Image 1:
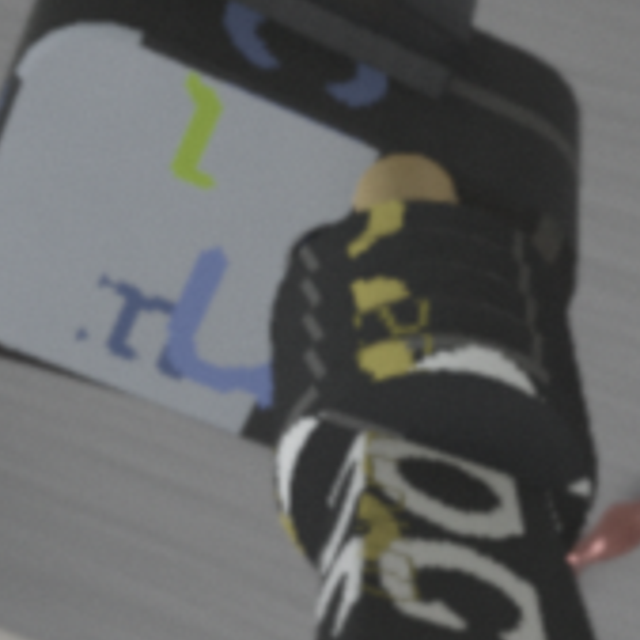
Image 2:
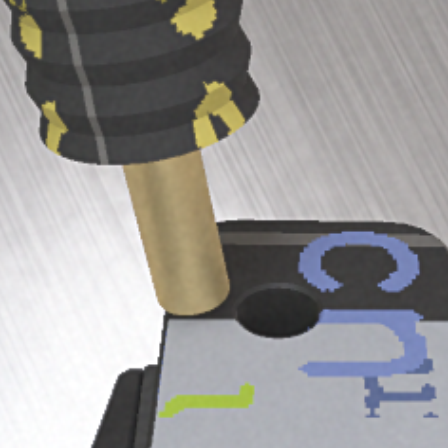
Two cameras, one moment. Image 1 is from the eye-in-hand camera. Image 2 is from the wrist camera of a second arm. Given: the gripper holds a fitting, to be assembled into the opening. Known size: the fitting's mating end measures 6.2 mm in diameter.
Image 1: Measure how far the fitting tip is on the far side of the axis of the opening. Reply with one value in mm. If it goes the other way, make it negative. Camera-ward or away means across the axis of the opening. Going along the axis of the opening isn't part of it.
-6.5

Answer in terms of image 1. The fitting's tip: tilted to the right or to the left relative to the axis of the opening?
Left

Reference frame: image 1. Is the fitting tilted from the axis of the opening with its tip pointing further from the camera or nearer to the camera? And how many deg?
6.6° further

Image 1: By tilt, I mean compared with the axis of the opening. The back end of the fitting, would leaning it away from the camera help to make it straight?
Yes
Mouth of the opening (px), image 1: [344, 273]
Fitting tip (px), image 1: [404, 198]
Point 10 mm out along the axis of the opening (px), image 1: [331, 366]
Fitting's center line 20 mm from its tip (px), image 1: [423, 362]
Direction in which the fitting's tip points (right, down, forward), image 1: [-0.14, -0.65, 0.75]
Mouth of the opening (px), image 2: [278, 309]
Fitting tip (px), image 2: [193, 295]
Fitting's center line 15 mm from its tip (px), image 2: [155, 134]
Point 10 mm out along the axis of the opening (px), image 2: [276, 210]
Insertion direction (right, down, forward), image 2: [-0.06, 0.73, 0.68]
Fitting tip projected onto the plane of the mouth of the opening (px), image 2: [194, 300]
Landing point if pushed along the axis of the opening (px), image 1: [405, 193]
